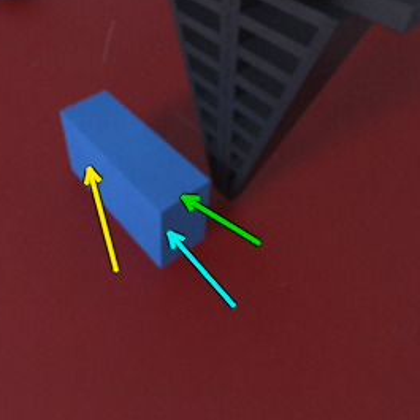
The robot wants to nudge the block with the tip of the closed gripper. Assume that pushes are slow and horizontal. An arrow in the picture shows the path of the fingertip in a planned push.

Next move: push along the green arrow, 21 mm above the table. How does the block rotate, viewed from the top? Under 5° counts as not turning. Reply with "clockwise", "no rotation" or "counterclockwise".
no rotation

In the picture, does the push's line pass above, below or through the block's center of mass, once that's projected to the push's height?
Through it

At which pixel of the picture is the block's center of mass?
(131, 174)

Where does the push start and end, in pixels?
From (258, 242) to (183, 197)
